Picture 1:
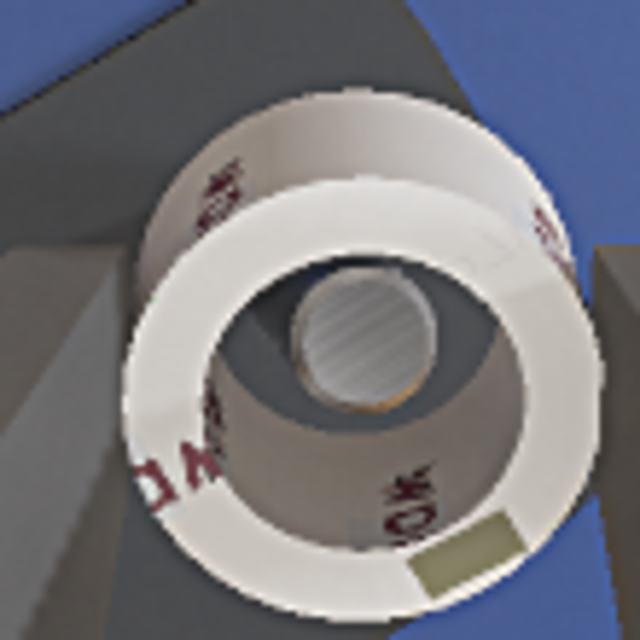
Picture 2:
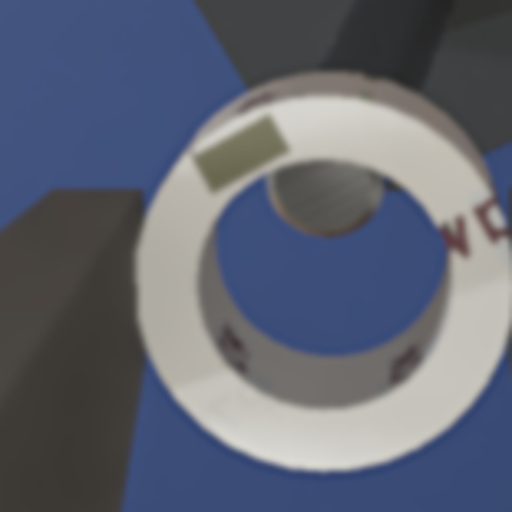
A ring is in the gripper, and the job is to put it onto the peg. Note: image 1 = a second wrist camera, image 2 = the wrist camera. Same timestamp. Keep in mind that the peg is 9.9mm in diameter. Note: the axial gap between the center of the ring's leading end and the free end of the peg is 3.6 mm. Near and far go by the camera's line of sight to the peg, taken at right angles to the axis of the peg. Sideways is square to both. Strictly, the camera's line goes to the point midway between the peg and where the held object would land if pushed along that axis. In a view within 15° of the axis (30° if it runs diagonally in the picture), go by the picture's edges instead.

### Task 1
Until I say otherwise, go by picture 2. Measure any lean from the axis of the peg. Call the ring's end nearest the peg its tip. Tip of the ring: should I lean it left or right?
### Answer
Right.

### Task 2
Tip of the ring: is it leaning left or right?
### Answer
Left.

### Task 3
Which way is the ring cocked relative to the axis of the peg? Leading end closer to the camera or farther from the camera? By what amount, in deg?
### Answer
14 deg farther

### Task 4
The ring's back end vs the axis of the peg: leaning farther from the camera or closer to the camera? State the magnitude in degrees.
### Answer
14 deg closer

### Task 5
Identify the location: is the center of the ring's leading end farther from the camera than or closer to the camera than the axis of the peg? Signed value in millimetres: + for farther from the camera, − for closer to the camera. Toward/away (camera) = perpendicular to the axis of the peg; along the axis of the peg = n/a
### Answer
2.8
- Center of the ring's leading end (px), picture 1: (355, 298)
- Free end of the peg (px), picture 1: (366, 342)
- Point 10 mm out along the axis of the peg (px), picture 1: (392, 370)
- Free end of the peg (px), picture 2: (323, 185)
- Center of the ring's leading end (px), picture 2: (331, 243)
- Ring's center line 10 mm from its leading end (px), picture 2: (327, 267)
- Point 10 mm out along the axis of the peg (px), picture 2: (302, 232)
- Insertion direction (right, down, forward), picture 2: [0.16, -0.33, 0.93]
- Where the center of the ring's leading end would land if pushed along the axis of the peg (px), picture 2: (338, 226)
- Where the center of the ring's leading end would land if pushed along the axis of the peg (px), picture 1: (346, 289)

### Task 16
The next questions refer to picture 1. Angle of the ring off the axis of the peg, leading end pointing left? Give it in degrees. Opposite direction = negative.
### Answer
-7

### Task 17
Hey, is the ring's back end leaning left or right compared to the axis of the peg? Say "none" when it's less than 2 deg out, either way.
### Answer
Left
